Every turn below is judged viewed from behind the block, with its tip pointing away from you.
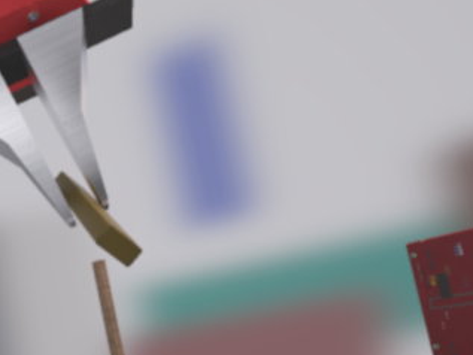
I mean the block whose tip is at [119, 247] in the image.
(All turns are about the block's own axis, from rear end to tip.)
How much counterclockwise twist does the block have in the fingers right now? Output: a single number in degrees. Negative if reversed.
-25
